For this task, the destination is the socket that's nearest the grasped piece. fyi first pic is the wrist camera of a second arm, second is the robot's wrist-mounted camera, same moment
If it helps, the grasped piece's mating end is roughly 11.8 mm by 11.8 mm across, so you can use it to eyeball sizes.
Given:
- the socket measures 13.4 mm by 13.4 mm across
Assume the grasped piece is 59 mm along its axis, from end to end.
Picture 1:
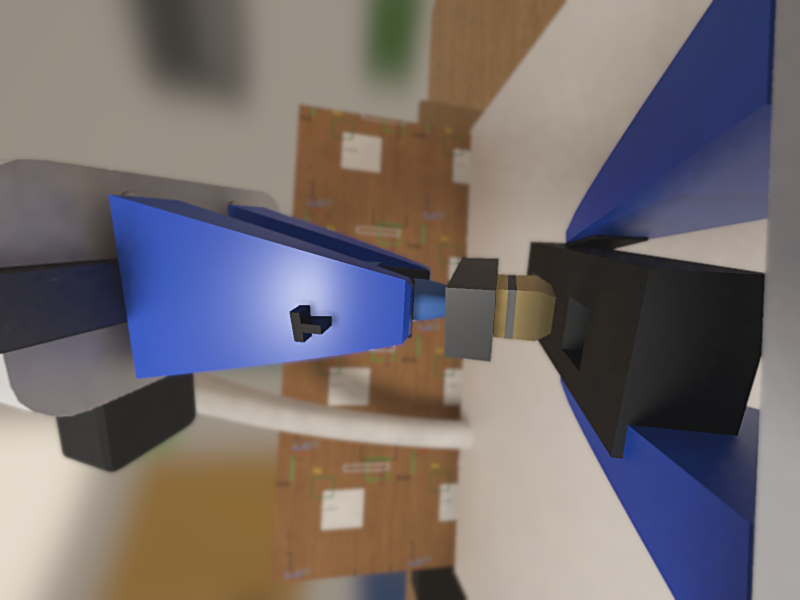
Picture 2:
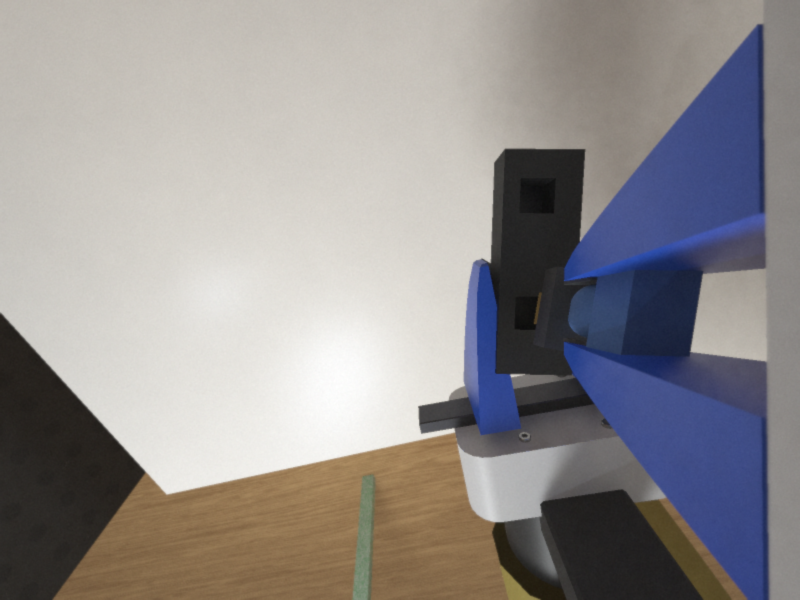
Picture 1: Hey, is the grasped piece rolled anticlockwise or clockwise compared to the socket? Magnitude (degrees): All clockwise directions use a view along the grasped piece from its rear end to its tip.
Clockwise, 9°
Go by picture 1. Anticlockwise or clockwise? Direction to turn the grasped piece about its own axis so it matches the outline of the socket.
Anticlockwise
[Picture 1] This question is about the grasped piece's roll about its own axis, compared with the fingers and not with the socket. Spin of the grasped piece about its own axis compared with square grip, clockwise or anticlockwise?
Clockwise
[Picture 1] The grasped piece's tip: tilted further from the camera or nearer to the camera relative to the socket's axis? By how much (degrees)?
Nearer, 7°
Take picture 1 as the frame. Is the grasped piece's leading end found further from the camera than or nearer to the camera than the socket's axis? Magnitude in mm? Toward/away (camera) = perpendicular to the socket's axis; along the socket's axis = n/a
Further, 0.5 mm
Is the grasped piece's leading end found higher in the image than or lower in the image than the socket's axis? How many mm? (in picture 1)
Higher, 4.8 mm
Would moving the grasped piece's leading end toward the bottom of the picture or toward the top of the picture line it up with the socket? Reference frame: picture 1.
Down
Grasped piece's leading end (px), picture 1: (550, 308)
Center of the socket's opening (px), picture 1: (574, 331)
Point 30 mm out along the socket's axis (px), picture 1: (440, 319)
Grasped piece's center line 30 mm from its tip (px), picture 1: (423, 299)
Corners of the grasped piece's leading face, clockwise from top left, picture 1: (551, 284), (555, 297), (550, 333), (546, 317)
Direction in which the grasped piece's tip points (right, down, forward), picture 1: [0.95, 0.07, -0.29]
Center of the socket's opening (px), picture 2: (531, 313)
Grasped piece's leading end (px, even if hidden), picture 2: (548, 310)
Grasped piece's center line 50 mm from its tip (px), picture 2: (634, 312)
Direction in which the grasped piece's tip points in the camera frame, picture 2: [0.06, 0.03, 1.00]
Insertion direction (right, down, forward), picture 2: [0.03, -0.08, 1.00]
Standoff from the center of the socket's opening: 5.1 mm
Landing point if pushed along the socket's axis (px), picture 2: (543, 309)
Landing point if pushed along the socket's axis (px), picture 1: (574, 310)
